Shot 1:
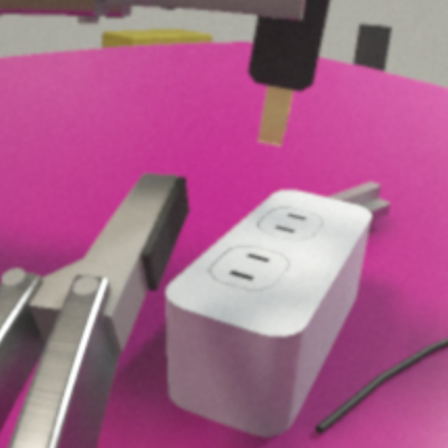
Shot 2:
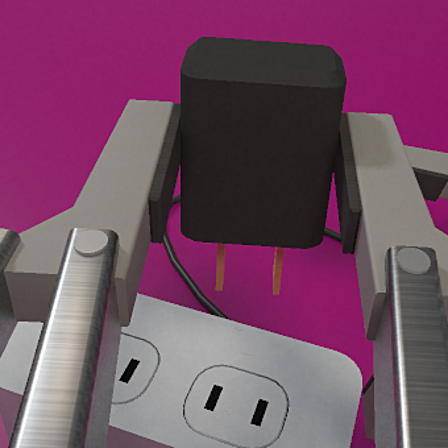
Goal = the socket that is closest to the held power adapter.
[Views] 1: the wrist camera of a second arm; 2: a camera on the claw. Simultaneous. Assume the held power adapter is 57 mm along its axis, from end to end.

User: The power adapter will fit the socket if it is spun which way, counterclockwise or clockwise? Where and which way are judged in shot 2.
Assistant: clockwise

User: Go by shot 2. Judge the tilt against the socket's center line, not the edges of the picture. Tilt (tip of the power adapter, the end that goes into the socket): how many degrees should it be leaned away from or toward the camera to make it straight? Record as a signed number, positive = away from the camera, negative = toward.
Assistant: 3.5°

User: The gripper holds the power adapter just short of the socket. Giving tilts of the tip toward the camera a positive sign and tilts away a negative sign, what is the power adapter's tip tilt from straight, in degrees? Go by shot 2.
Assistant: +3.5°

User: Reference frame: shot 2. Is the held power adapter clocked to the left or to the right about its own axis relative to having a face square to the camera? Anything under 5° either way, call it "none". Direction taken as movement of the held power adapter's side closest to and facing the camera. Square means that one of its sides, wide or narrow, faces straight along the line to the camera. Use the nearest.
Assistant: none

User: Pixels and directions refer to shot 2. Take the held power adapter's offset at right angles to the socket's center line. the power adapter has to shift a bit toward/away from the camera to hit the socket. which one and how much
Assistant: toward, 2.8 mm

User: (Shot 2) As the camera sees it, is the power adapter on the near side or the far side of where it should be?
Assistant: the far side

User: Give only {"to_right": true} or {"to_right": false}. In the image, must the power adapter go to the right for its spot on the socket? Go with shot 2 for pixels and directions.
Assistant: {"to_right": false}

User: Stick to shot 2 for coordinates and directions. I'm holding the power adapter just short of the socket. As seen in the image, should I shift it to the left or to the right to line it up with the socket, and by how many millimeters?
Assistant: To the left, 1.3 mm

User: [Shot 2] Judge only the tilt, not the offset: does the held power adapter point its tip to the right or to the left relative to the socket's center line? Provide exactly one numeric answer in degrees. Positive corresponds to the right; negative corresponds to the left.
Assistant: -0.9

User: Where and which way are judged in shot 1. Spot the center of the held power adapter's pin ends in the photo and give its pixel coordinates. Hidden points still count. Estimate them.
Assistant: x=272, y=136

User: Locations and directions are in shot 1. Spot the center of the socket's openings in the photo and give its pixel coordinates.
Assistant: x=250, y=266

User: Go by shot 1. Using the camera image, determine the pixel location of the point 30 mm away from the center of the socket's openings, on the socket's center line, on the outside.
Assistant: x=258, y=174

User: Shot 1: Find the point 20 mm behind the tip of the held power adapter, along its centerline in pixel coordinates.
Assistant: x=285, y=66

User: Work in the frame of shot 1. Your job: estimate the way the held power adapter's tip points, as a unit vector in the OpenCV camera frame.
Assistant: [-0.20, 0.90, 0.39]

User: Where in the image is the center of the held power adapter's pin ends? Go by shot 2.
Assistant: x=247, y=283

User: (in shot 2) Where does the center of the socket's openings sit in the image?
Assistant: x=236, y=405

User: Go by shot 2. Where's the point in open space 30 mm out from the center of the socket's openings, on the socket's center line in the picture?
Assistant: x=240, y=328

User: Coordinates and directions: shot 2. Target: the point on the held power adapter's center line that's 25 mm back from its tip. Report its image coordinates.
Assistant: x=254, y=194

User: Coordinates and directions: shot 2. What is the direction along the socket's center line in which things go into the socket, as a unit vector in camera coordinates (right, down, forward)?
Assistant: [-0.05, 0.83, 0.55]

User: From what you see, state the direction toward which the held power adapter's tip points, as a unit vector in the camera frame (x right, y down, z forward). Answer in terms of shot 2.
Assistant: [-0.07, 0.86, 0.50]

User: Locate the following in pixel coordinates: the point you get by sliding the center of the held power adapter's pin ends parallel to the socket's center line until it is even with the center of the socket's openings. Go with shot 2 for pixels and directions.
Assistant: x=241, y=395

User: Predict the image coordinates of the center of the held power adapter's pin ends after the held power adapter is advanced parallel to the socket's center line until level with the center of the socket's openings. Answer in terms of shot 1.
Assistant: x=258, y=269

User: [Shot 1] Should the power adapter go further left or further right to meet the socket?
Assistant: left
